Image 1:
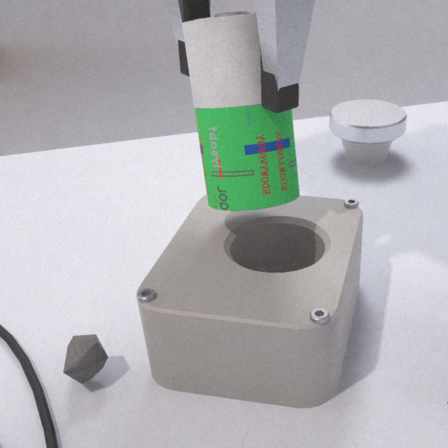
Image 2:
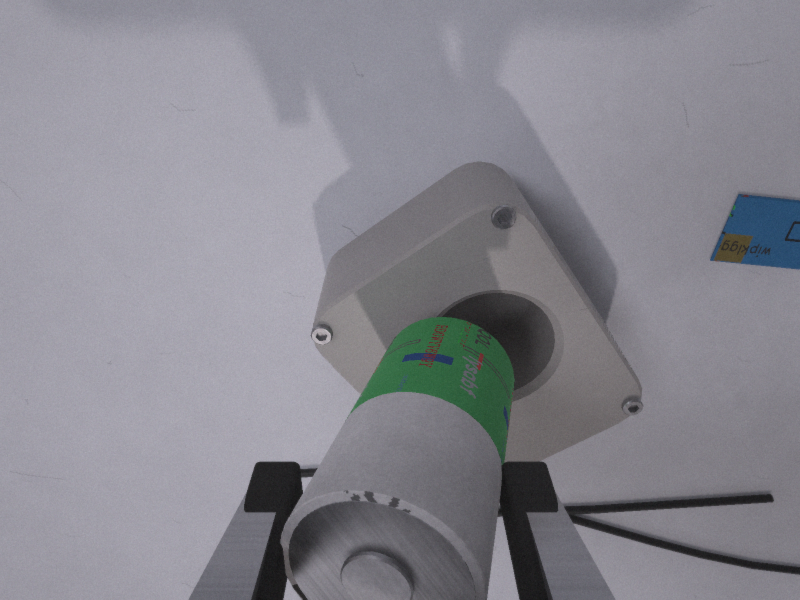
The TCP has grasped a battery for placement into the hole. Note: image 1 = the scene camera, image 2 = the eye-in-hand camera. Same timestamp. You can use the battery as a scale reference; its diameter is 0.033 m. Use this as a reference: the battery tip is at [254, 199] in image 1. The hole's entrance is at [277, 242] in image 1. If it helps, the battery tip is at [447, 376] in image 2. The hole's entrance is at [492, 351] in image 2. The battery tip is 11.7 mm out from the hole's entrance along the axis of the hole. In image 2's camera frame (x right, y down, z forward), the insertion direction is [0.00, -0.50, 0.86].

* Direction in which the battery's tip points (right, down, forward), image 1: [0.09, 0.93, 0.35]
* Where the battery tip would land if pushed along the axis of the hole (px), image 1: [255, 227]
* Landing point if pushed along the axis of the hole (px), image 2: [444, 348]
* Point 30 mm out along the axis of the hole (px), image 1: [274, 165]
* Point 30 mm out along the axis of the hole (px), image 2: [512, 430]
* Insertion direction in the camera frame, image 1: [0.01, 0.81, 0.58]
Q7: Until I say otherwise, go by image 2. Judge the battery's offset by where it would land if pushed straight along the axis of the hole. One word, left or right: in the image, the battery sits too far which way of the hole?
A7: left
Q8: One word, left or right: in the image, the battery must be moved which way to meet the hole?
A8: right
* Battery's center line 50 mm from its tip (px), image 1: [236, 52]
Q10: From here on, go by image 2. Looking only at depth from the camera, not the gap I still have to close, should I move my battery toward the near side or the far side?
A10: Toward the far side.
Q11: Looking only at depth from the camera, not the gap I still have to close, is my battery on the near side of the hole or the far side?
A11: It's on the near side.
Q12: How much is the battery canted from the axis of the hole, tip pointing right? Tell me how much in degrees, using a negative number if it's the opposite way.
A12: 13
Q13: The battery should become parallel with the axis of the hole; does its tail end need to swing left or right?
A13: Right
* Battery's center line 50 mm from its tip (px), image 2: [396, 524]
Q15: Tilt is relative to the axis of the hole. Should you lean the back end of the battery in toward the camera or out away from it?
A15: away
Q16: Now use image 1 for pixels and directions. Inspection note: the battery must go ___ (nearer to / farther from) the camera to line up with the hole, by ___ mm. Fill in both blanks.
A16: Nearer to, 10.8 mm
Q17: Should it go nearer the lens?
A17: Yes
